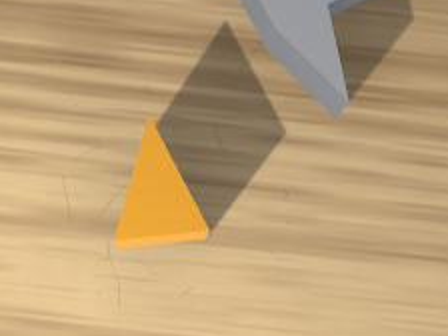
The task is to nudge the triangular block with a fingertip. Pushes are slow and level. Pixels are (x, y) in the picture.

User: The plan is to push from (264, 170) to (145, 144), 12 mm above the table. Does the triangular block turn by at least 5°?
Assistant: Yes
